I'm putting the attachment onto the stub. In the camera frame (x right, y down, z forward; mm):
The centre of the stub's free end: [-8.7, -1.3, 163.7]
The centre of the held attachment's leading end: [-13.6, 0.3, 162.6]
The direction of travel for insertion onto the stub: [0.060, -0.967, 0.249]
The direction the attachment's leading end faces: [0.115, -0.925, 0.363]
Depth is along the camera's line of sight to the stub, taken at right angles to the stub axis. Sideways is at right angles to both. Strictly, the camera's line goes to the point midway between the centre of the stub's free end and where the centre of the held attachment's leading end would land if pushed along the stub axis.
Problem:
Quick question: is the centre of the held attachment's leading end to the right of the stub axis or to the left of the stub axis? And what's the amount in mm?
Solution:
4.8 mm left
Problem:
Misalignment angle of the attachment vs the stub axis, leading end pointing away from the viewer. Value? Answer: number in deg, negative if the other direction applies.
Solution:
7
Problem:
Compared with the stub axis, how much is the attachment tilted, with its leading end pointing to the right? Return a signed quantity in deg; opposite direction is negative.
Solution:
4
